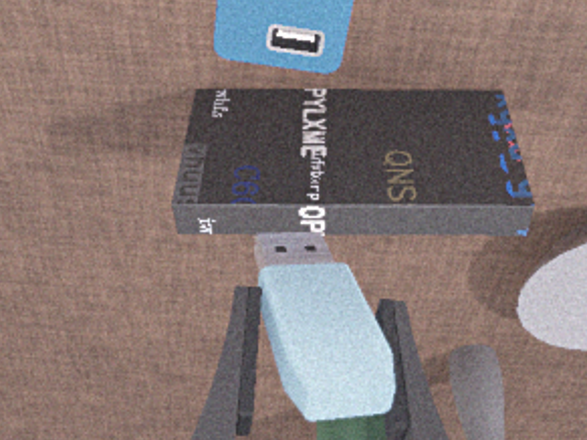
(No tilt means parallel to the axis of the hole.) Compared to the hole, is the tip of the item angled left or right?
Left.
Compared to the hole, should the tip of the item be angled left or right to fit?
Right.
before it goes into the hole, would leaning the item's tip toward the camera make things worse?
no
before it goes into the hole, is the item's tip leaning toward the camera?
no
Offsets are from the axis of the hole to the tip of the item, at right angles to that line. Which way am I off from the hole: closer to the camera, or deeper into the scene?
Deeper into the scene.
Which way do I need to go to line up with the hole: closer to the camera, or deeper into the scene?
Closer to the camera.
